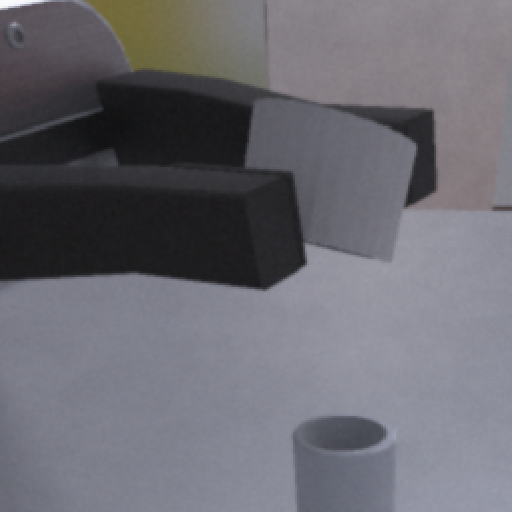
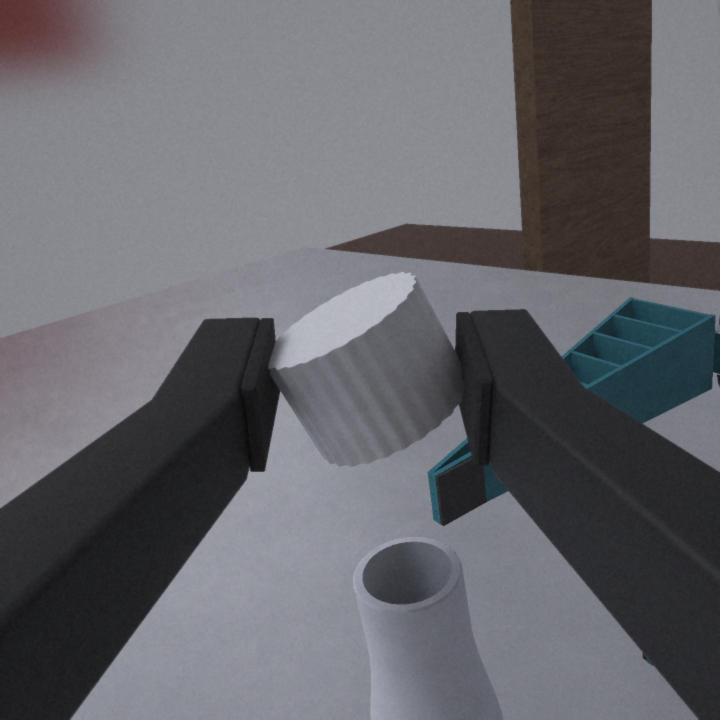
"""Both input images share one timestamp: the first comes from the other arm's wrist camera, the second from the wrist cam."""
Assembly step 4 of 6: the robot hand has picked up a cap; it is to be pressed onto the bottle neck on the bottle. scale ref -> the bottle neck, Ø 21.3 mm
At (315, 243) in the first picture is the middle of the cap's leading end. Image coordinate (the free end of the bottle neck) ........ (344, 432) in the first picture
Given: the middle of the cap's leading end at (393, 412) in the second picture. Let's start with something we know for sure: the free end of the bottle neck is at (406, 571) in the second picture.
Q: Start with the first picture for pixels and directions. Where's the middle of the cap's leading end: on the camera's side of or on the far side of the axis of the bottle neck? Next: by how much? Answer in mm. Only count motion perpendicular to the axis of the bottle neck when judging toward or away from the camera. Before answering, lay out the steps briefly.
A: The first picture: leading end at (315, 243), bottle neck at (344, 432)
The second picture: leading end at (393, 412), bottle neck at (406, 571)
Let g be the gap along the axis, d the offset away from the first picture's camera, and s the offset to the right in the first picture
s ≈ -4.5 mm
In the first picture it looks 33.0 mm out along the axis: 0.91 g + 0.41 d + 0.01 s = 33.0
In the second picture it looks 2.9 mm across the axis (right is positive): -0.84 d - 0.54 s = 2.9
Solving: g = 36.6 mm, d = -0.6 mm
So: 0.6 mm to the camera's side
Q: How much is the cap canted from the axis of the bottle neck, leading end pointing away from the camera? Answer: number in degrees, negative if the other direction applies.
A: -13
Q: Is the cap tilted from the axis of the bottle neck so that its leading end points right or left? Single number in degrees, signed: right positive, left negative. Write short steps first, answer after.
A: Leading end at (315, 243)
10 mm back along its center line: (326, 183)
If it were straight, that would be at (312, 181)
The difference has a component of 13.3 px right
At about 5.84 px/mm, that's 13.3 / 5.84 = 2.3 mm
Its rear end leans asin(2.3 / 10) = 13° that way, so its leading end points left
So: -13
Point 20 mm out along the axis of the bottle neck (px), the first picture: (342, 335)
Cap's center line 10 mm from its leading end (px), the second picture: (364, 364)
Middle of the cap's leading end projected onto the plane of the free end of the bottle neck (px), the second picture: (424, 580)
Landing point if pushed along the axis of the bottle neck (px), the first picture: (322, 433)
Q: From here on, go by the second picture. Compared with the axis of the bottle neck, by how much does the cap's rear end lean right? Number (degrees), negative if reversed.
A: -18
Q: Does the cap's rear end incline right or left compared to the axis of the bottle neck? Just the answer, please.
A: Left
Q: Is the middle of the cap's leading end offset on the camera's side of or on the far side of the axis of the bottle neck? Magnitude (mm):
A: 3.4 mm to the camera's side
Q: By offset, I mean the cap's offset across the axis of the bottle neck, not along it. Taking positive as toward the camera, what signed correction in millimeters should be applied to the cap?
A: -3.4 mm
